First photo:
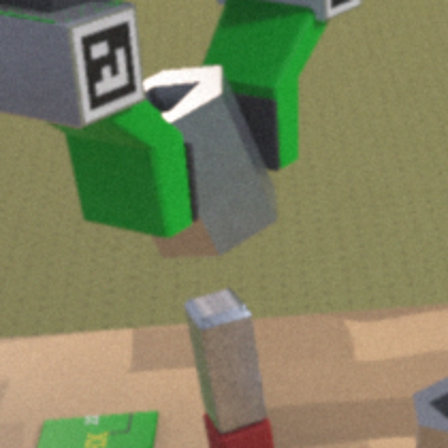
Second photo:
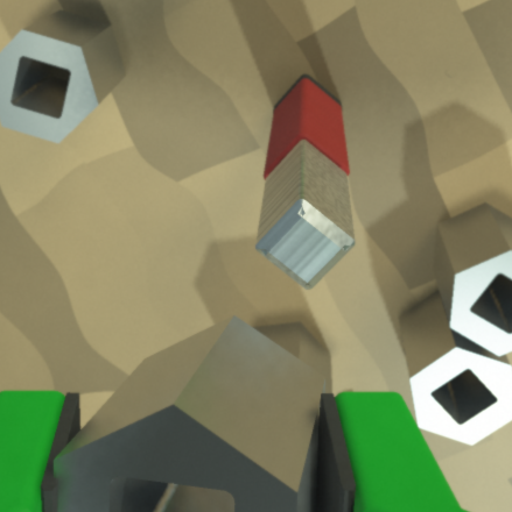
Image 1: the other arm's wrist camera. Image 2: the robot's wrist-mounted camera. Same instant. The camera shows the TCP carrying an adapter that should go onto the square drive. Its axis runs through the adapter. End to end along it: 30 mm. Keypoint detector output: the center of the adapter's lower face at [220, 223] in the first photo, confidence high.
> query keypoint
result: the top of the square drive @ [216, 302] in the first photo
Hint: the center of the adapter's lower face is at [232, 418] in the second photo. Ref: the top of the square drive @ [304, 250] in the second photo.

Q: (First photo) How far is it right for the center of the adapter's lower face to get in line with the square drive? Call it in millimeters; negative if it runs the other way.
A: -3.9
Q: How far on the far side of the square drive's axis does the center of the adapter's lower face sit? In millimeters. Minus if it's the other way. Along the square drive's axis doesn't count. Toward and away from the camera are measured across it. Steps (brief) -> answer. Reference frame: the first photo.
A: The first photo: leading end at [220, 223], square drive at [216, 302]
The second photo: leading end at [232, 418], square drive at [304, 250]
Let g be the gap along the axis, d the offset away from the first photo's camera, and s the offset to the right in the first photo
s ≈ 3.9 mm
In the first photo it looks 16.9 mm out along the axis: 0.84 g + 0.54 d = 16.9
In the second photo it looks -9.6 mm across the axis (right is positive): 0.82 d + 0.57 s = -9.6
Solving: g = 29.4 mm, d = -14.4 mm
So: -14.4
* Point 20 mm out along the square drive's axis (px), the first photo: [203, 230]
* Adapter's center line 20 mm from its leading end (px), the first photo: [181, 143]
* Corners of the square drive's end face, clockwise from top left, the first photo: [187, 298], [229, 286], [245, 307], [202, 319]
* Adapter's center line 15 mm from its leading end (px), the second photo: [206, 472]
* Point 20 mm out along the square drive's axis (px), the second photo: [303, 312]
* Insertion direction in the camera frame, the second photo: [0.09, -0.27, 0.96]
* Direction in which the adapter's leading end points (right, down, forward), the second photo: [0.20, -0.04, 0.98]
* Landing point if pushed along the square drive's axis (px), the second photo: [248, 308]
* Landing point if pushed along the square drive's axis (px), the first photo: [239, 333]
